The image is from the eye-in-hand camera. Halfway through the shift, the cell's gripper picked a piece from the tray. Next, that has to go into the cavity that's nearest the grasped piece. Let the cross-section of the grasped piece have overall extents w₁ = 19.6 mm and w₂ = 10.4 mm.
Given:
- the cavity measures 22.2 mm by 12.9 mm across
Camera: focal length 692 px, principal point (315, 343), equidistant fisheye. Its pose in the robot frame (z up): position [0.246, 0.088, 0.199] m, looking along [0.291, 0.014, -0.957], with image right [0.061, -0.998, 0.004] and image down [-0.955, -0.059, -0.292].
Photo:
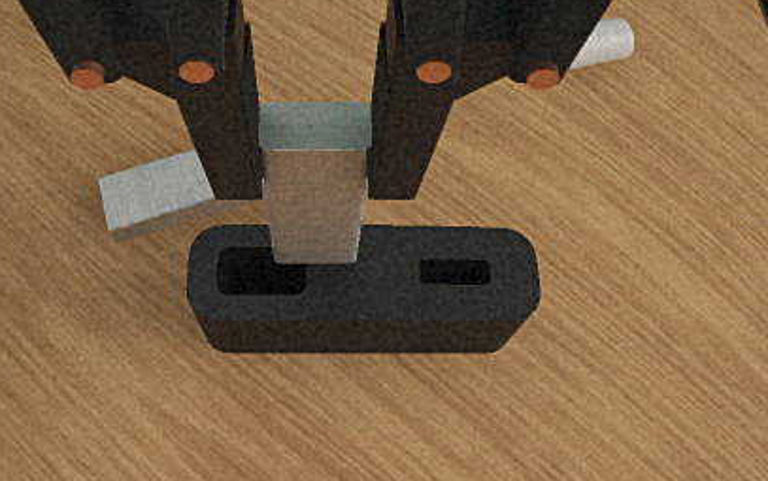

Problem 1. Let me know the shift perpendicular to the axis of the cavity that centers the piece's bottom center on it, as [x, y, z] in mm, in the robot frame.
[-4.3, 13.0, 0.0]

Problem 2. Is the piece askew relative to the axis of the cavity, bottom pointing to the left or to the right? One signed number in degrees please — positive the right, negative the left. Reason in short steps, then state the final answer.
Bottom at (315, 243)
30 mm back along its center line: (315, 179)
If it were straight, that would be at (315, 179)
The difference has a component of 0.7 px to the left
At about 5.04 px/mm, that's 0.7 / 5.04 = 0.1 mm
Its top leans asin(0.1 / 30) = 0° that way
Answer: 0

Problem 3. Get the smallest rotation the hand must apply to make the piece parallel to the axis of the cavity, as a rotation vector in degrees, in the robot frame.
[0, 0, 0]

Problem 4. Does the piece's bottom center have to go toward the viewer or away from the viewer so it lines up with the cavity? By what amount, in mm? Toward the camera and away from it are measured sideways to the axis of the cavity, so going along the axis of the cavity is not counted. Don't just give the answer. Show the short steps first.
Bottom at (315, 243), cavity at (261, 270)
Gap along the axis ≈ 8.3 mm
Pushed straight in, it lands at (314, 257)
Its miss has a component of 8.7 px away from the viewer
Scale that way ≈ 3.69 px/mm
Offset = 8.7 / 3.69 = 2.4 mm
Answer: 2.4 mm toward

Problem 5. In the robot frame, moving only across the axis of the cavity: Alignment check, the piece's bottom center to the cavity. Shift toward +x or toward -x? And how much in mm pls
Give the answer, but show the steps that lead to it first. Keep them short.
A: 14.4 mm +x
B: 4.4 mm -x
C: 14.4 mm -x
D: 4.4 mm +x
Move to the right ≈ -13.5 mm, along [0.15, -0.99, 0.00]
Move away from the viewer ≈ -2.4 mm, along [0.99, 0.15, 0.00]
x: -13.5 × 0.15 + -2.4 × 0.99 = -4.4 mm
Answer: B
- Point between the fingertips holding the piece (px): (315, 170)
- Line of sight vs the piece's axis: 25°
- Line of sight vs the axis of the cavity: 23°
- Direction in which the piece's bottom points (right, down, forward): [0.00, 0.29, 0.96]
